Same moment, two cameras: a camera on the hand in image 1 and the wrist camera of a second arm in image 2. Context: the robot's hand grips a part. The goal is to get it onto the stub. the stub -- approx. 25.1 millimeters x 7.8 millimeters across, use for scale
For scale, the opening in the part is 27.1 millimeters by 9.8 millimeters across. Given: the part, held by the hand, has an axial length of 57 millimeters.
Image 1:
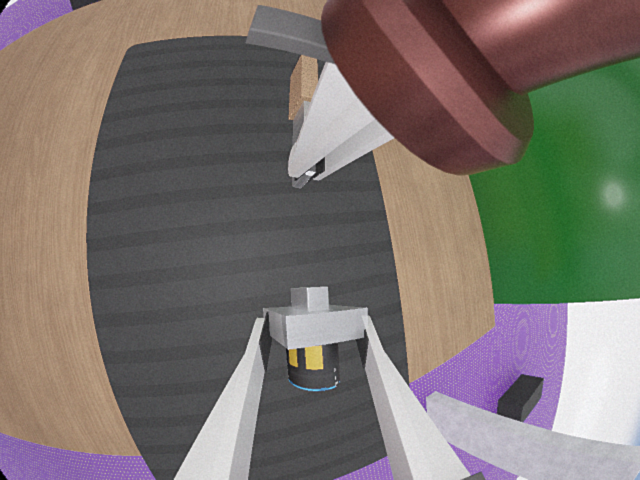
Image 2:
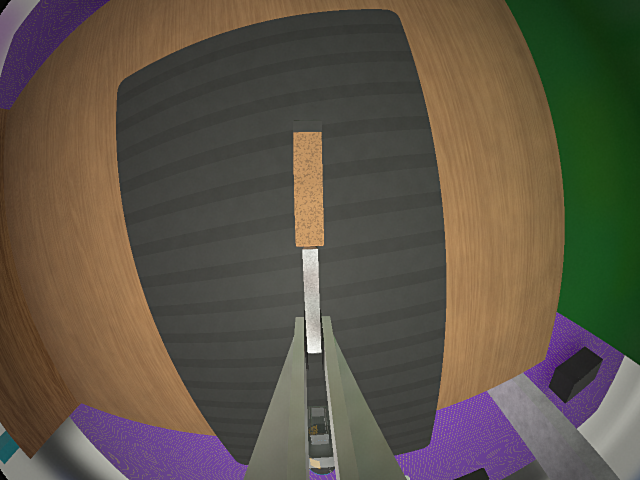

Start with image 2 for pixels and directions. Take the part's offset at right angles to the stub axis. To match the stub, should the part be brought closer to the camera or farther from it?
Farther
